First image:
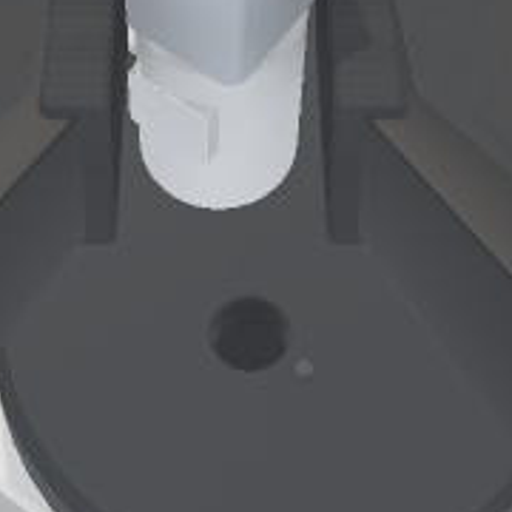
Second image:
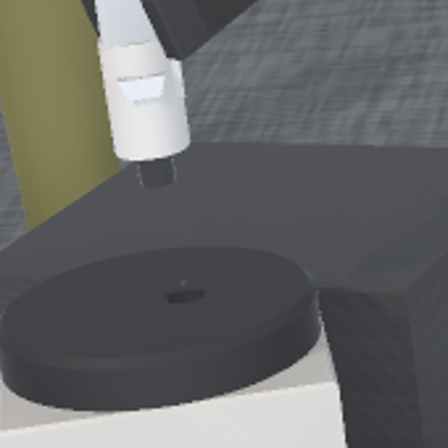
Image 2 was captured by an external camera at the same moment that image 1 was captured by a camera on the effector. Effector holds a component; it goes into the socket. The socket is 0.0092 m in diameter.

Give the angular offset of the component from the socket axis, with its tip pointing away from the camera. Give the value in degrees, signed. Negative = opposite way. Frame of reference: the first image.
-1
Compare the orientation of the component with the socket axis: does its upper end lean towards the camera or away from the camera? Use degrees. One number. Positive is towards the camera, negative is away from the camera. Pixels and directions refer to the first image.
-1
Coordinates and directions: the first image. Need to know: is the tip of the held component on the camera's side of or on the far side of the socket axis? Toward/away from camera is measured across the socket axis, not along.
Far side
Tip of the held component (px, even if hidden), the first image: (217, 174)
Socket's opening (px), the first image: (250, 333)
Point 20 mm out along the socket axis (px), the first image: (253, 262)
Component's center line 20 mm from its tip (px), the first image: (219, 79)
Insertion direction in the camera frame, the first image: [0.00, 0.56, 0.83]
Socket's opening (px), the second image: (185, 295)
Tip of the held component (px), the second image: (158, 181)
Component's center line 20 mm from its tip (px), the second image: (144, 95)
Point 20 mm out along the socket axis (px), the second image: (174, 211)
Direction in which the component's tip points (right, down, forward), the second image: [0.12, 0.96, 0.25]
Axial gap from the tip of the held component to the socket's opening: 29.4 mm
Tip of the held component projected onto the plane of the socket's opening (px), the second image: (175, 307)
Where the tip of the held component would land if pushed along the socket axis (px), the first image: (217, 286)
